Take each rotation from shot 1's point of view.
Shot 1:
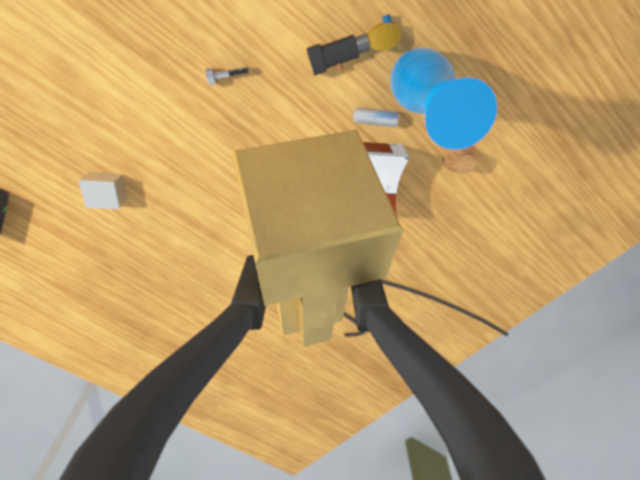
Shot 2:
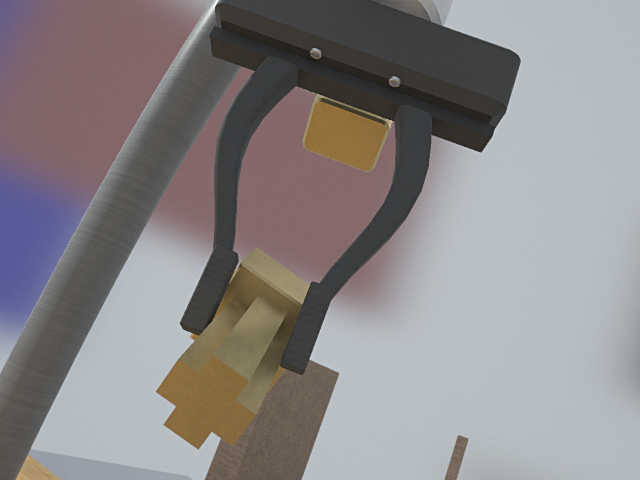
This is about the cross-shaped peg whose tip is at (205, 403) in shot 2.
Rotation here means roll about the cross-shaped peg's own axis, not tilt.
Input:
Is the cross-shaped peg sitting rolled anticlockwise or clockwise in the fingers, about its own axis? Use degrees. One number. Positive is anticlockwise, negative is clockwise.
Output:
16
